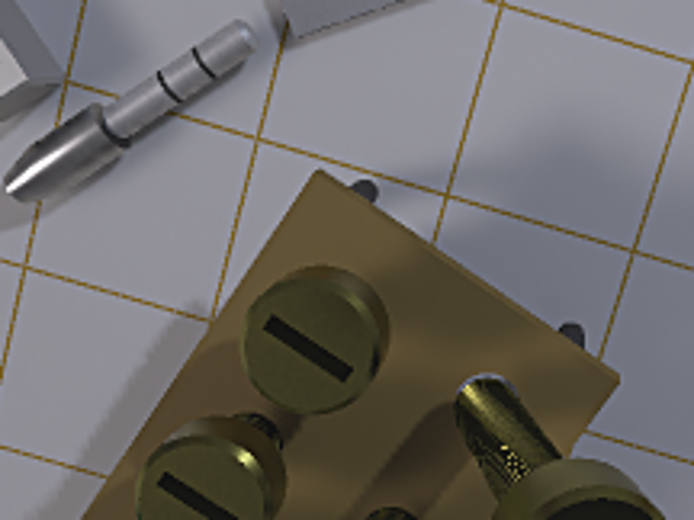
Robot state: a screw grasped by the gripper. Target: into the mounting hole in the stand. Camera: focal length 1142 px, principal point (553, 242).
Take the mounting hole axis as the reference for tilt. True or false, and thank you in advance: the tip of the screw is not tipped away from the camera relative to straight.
False

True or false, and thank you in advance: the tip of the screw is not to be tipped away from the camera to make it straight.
True

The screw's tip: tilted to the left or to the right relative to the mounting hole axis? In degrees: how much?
Left, 15°

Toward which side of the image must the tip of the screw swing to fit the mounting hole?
Right

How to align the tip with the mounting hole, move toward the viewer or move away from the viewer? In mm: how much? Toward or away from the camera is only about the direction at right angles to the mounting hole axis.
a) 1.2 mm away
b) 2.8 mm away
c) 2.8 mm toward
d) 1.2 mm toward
a

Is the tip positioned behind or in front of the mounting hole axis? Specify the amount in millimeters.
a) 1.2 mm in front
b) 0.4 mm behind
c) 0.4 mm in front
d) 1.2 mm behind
a

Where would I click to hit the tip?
(484, 408)

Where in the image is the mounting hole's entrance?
(487, 405)

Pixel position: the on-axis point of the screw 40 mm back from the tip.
(550, 510)

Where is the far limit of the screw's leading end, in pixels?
(478, 438)

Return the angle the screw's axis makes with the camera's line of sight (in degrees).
21°

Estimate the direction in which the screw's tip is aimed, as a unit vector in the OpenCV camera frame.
[-0.25, -0.16, 0.96]

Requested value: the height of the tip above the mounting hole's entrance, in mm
5.2 mm

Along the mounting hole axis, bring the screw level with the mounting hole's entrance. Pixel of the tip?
(487, 397)
